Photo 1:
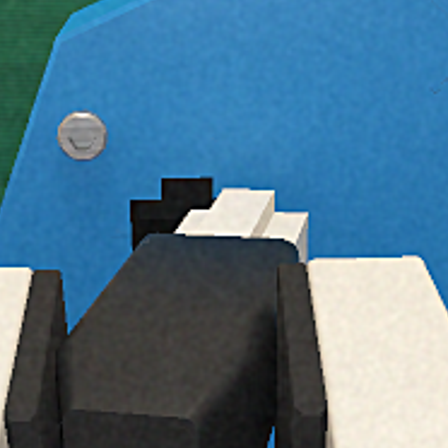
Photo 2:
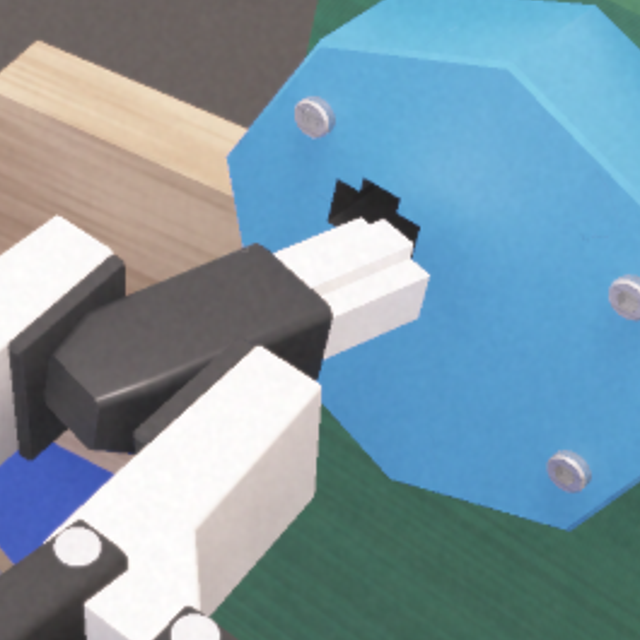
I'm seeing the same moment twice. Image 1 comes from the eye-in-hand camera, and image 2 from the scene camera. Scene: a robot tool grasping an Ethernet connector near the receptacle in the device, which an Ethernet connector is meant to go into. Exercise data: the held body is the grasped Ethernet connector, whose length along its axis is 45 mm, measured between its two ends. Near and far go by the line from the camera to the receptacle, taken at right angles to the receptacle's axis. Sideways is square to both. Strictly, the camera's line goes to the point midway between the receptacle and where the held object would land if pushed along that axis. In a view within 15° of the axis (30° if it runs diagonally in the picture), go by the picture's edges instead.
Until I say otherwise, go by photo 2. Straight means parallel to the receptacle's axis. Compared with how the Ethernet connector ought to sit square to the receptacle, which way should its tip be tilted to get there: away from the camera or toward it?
Away from the camera
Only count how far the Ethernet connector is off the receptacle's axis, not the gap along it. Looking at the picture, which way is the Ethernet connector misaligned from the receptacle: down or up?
Down
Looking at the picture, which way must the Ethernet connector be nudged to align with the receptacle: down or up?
Up
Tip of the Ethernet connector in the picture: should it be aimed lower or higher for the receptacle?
higher
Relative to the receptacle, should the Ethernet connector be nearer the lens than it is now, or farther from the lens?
Farther
